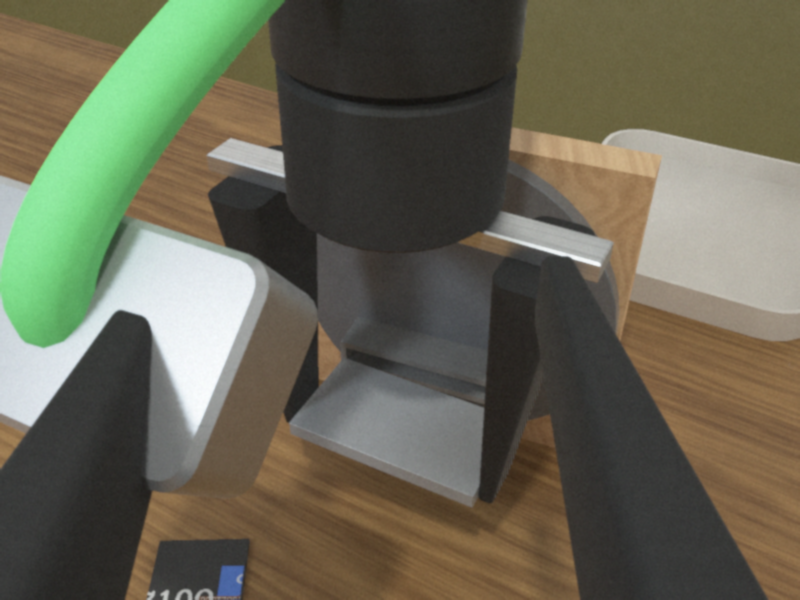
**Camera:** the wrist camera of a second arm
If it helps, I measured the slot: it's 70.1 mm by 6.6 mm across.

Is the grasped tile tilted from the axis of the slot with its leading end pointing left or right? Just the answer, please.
right
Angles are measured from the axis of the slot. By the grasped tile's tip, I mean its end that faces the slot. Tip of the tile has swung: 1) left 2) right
2
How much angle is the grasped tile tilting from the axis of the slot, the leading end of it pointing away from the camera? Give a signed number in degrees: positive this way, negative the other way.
-2
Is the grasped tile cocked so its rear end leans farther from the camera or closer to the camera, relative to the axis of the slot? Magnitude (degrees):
farther, 2°
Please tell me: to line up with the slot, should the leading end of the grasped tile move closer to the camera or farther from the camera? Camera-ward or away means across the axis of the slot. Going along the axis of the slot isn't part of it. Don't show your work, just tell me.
closer
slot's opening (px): [432, 378]
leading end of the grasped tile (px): [426, 392]
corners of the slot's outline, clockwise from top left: [345, 347], [525, 397], [523, 410], [346, 360]
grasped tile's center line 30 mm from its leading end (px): [388, 447]
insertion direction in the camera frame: [0.37, -0.57, 0.73]
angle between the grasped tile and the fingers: 90°
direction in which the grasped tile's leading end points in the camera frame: [0.45, -0.55, 0.70]
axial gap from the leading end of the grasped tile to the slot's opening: 6.5 mm
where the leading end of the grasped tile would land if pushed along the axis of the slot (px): [432, 380]
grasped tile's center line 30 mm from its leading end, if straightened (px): [395, 450]
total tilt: 5°
